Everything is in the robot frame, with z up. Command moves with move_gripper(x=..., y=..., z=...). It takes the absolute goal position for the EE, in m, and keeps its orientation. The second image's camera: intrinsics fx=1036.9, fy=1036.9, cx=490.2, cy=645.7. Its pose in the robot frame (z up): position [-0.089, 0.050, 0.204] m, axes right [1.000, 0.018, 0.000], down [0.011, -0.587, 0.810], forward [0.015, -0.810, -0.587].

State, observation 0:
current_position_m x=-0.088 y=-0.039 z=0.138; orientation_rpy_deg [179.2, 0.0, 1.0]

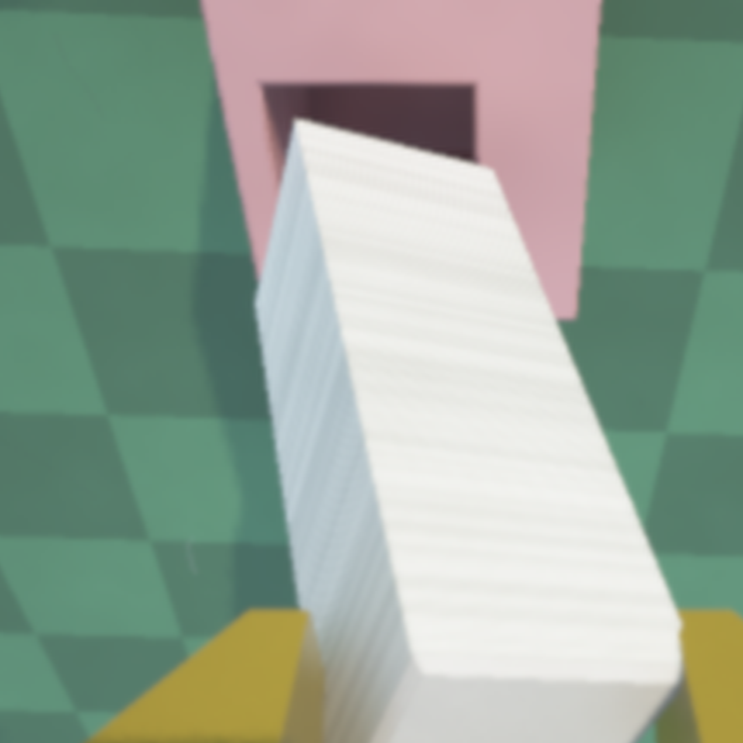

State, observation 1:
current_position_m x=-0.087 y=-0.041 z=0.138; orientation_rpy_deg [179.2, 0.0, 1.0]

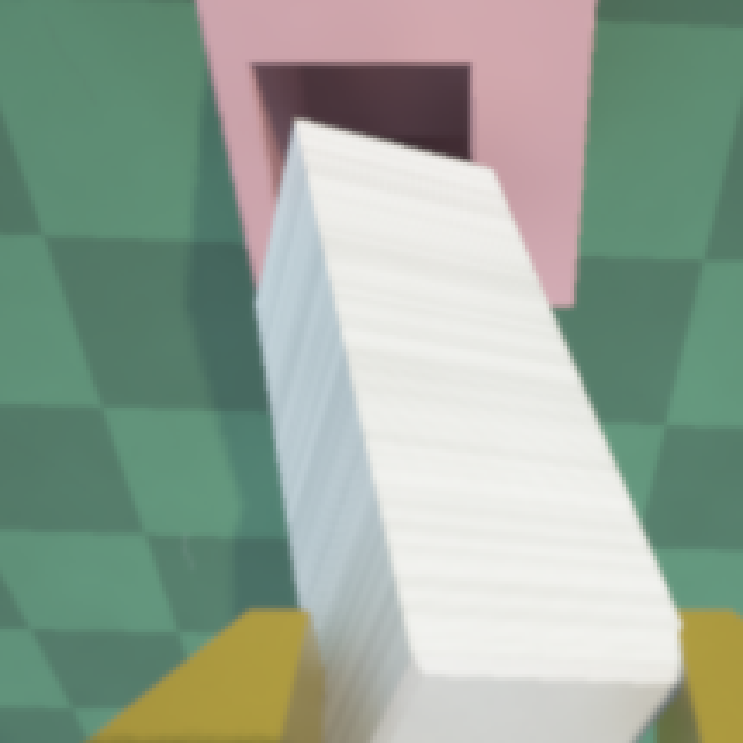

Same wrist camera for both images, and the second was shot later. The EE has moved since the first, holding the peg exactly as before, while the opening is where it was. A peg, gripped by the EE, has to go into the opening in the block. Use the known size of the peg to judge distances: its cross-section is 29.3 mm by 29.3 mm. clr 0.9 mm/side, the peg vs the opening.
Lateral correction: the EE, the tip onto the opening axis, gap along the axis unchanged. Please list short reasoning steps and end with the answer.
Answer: Now at x=-0.087 y=-0.041 z=0.138
Move by x=0.000 y=0.004 z=0.000
x: -0.087 + 0.000 = -0.087
y: -0.041 + 0.004 = -0.037
z: 0.138 + 0.000 = 0.138
Answer: move_gripper(x=-0.087, y=-0.037, z=0.138)
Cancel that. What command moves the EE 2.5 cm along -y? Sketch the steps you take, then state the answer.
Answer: Now at x=-0.087 y=-0.041 z=0.138
Move by x=0.000 y=-0.025 z=0.000
x: -0.087 + 0.000 = -0.087
y: -0.041 - 0.025 = -0.066
z: 0.138 + 0.000 = 0.138
Answer: move_gripper(x=-0.087, y=-0.066, z=0.138)
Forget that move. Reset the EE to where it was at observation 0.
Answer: move_gripper(x=-0.088, y=-0.039, z=0.138)
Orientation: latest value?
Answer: [179.2, 0.0, 1.0]
